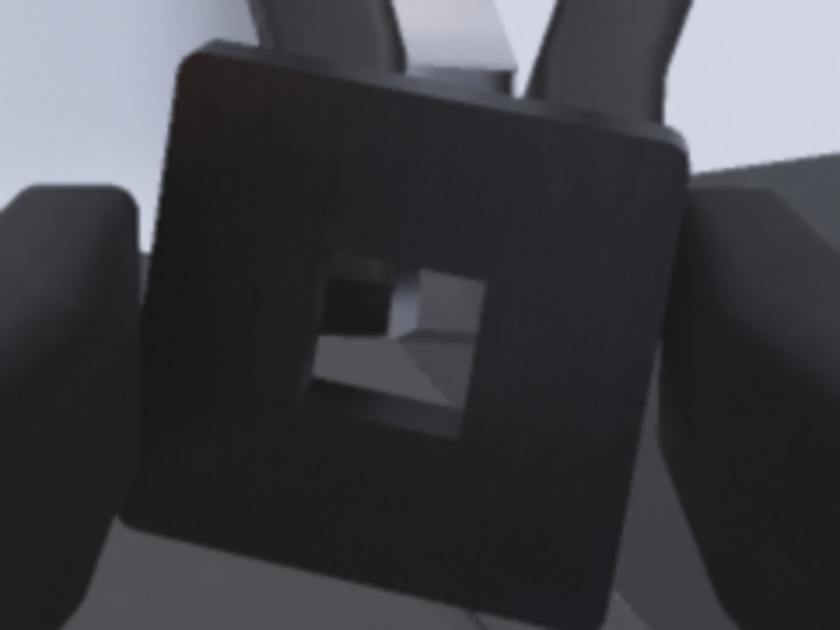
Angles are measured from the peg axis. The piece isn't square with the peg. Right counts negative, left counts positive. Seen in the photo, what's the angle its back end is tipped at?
9.1°

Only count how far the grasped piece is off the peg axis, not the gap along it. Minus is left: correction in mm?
4.9 mm

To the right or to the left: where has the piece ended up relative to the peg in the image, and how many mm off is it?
To the left, 4.9 mm

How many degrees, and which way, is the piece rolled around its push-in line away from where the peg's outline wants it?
5.1° clockwise.

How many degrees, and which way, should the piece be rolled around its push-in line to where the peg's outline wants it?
5.1° counterclockwise.

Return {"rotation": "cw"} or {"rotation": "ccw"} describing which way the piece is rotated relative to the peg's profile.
{"rotation": "cw"}

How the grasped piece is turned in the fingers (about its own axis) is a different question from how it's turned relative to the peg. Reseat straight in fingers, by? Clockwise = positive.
-8.5°

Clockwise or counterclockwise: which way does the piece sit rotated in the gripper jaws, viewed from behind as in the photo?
Clockwise

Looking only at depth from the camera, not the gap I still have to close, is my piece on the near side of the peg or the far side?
It's on the near side.

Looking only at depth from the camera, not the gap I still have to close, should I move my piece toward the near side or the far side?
Toward the far side.
